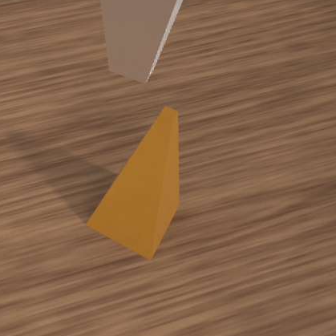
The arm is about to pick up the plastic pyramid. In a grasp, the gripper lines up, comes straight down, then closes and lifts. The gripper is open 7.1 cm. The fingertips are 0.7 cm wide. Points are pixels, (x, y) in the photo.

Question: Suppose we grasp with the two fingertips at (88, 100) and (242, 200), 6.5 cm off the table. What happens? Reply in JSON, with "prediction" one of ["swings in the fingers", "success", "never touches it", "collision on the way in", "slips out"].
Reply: {"prediction": "success"}
